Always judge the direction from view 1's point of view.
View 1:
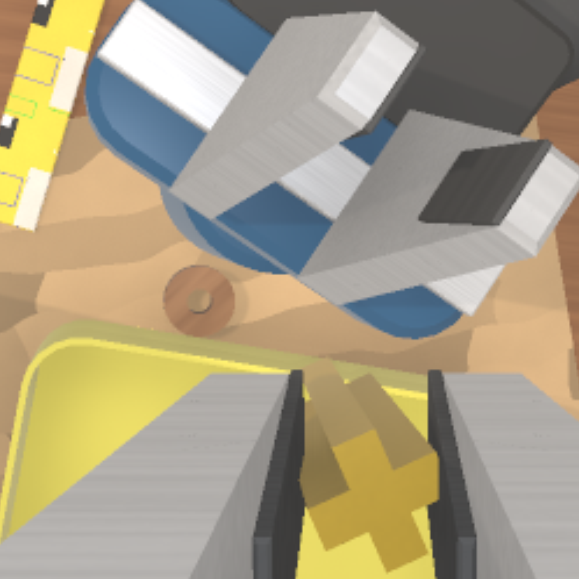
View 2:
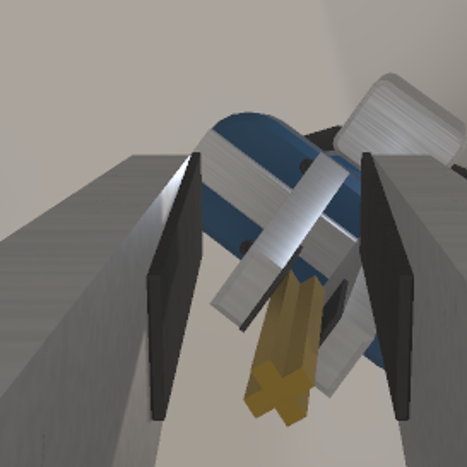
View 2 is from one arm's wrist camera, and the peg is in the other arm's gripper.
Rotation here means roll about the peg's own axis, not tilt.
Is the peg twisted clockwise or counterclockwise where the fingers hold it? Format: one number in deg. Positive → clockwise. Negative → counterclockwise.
-23
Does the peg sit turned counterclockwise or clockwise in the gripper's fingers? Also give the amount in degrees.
Counterclockwise, 23 degrees
